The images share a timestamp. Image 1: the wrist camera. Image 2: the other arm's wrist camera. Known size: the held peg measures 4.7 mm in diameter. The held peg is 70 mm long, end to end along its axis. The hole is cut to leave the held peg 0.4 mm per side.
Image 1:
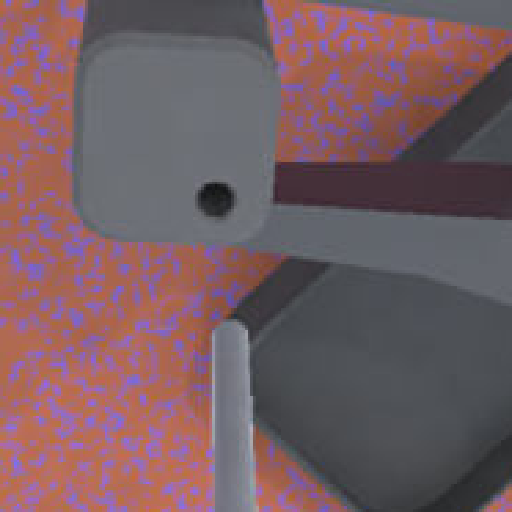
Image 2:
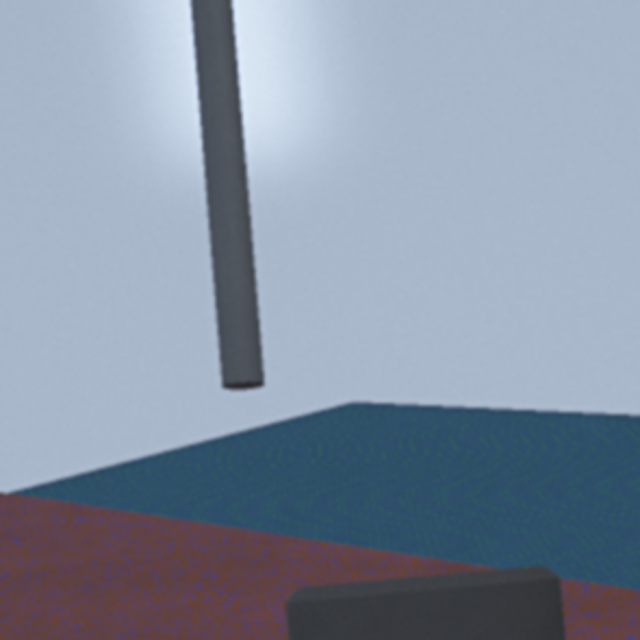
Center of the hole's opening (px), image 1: (215, 201)
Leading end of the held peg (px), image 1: (230, 336)
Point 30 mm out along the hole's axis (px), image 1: (223, 292)
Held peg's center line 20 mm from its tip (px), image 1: (232, 411)
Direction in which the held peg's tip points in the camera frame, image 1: [-0.03, -0.44, 0.90]
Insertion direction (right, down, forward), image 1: [-0.06, -0.45, 0.89]
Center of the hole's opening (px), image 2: (352, 582)
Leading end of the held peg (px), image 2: (243, 386)
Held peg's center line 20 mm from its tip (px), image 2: (228, 202)
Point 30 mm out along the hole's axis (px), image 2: (327, 311)
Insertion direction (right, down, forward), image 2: [0.09, 1.00, 0.00]
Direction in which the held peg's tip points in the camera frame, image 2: [0.09, 1.00, -0.03]
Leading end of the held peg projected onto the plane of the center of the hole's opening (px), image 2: (261, 590)
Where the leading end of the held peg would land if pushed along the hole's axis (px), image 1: (223, 267)

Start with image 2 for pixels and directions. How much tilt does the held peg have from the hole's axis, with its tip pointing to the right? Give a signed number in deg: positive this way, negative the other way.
0

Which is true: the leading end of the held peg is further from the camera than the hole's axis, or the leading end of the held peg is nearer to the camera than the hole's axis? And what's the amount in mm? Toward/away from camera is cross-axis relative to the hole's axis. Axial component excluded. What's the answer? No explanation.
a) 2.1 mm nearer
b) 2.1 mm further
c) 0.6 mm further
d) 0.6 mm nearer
a

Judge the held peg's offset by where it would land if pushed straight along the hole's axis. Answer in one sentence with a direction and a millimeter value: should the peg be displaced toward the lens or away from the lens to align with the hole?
It should be displaced 2.1 mm away from the lens.

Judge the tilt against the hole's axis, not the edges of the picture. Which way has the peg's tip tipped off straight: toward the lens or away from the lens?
Toward the lens, by 2°.

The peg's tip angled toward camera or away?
toward

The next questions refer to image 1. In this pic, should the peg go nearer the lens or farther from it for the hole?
Nearer
